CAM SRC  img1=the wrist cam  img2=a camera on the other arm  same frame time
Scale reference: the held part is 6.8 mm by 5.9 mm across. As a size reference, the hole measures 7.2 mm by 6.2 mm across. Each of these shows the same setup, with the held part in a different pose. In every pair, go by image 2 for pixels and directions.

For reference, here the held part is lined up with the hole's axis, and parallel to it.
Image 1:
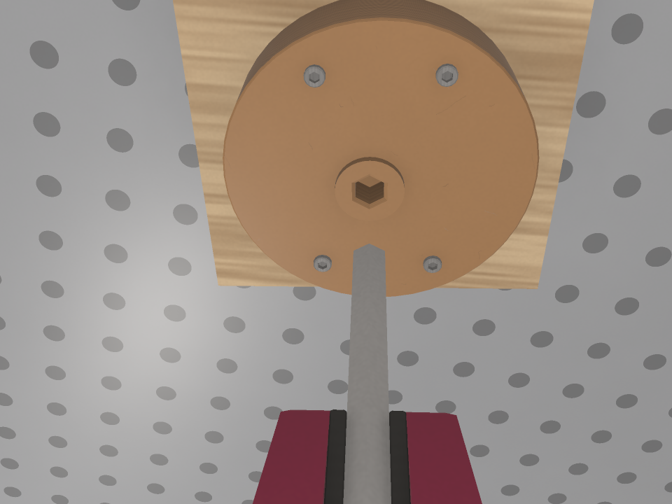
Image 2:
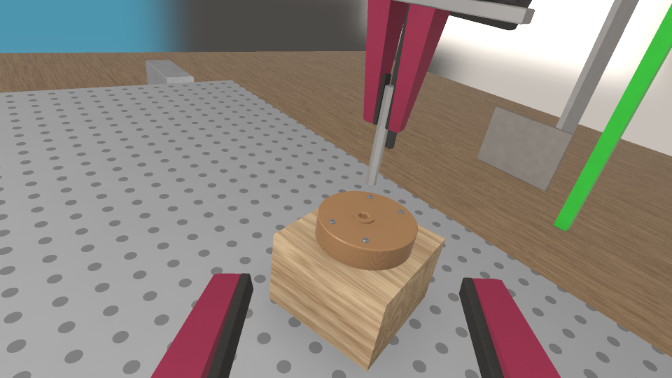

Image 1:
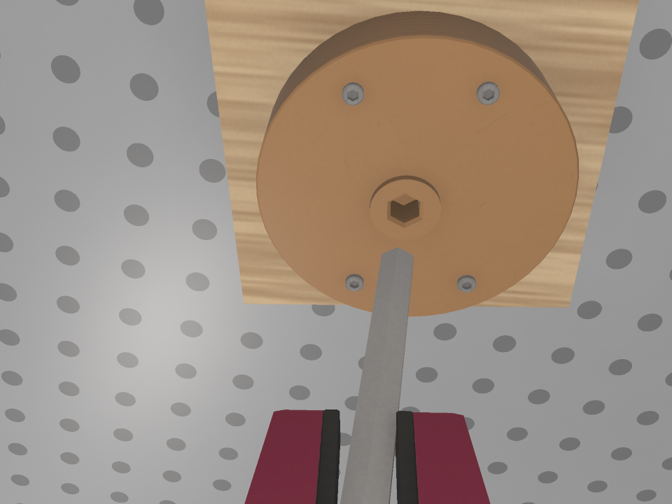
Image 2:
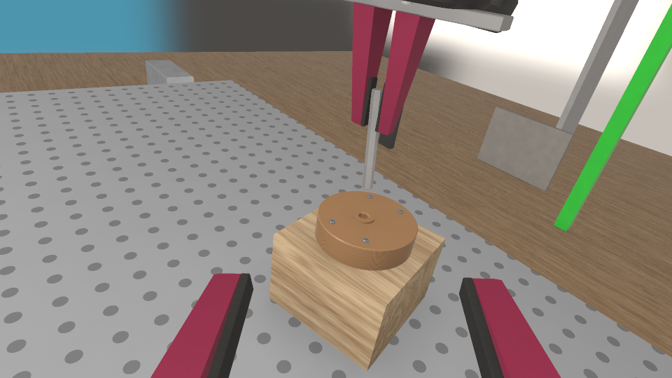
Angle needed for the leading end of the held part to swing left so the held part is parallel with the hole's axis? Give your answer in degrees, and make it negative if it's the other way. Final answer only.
5
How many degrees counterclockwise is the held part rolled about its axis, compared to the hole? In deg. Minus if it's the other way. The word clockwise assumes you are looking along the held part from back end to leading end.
0
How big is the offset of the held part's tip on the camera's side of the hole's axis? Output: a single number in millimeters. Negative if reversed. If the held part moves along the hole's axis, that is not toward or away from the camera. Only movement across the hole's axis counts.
-2
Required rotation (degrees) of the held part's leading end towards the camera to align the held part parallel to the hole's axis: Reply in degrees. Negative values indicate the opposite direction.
-3

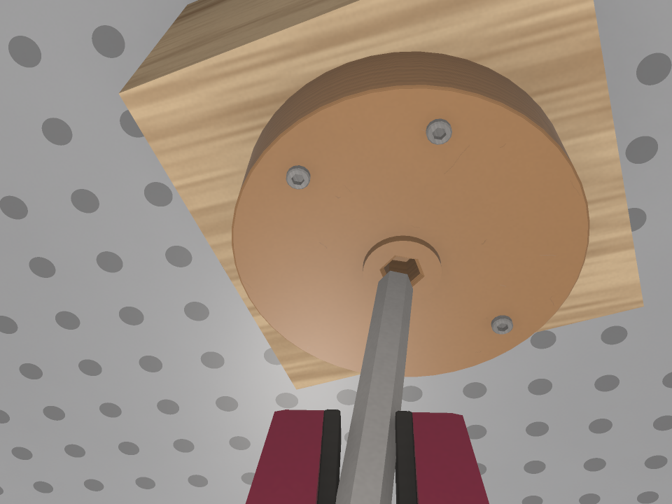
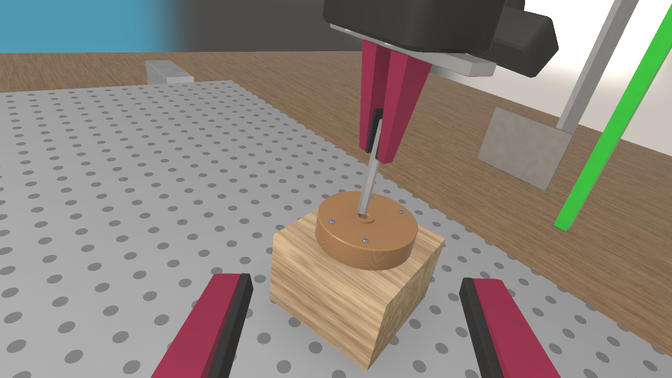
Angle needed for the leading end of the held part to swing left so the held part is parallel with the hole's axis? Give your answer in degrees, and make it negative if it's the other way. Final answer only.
-2
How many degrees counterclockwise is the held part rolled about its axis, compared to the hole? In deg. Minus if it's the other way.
1
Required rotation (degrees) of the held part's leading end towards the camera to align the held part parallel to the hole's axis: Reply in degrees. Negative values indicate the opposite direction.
-10

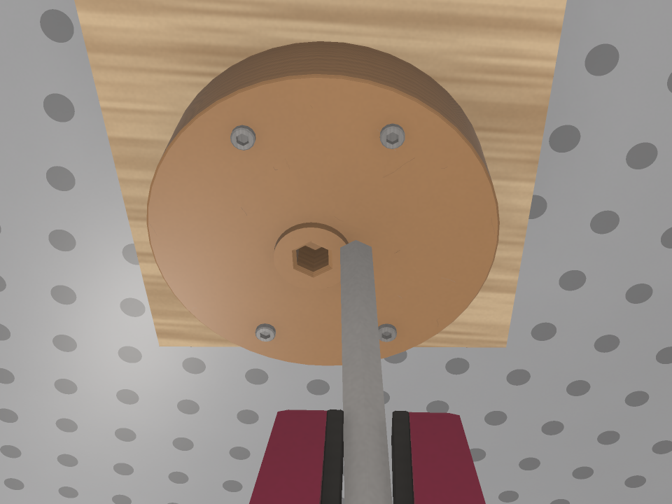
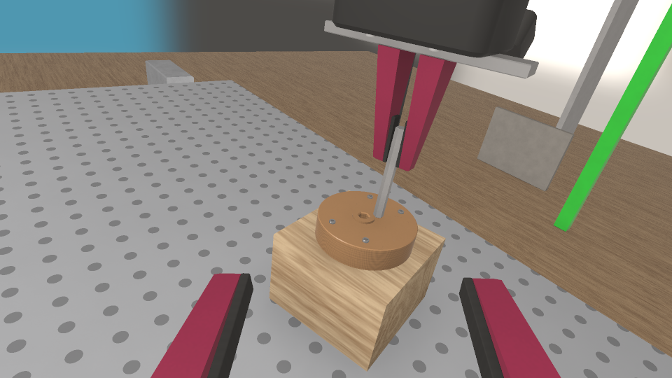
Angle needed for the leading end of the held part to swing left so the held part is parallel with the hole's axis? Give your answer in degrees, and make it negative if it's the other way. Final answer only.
-1
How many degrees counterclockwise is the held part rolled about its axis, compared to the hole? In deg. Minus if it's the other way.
0
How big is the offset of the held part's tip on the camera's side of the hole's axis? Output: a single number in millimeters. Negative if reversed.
0
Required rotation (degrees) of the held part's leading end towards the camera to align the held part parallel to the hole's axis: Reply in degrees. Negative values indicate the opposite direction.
2

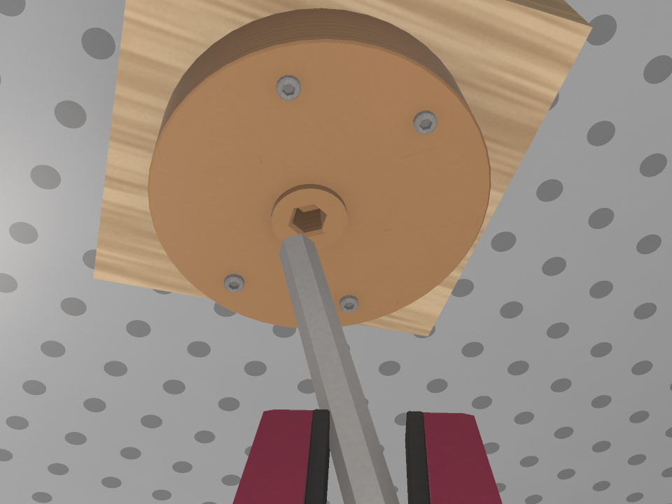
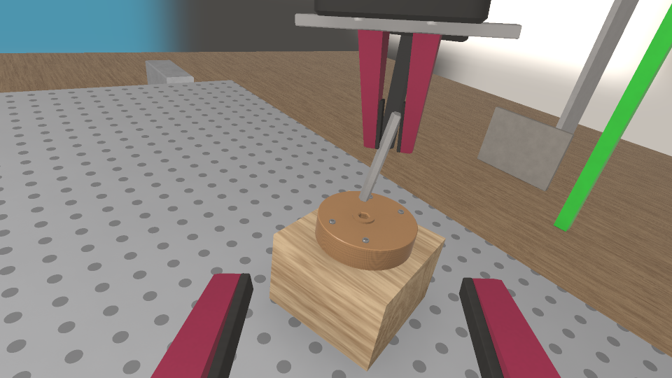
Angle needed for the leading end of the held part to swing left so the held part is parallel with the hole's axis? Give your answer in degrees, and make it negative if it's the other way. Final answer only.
-8
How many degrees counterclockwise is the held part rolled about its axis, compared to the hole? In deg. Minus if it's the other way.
0
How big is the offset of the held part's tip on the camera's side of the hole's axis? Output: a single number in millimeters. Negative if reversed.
-2
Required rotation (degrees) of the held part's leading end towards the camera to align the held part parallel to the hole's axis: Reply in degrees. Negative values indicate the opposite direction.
4
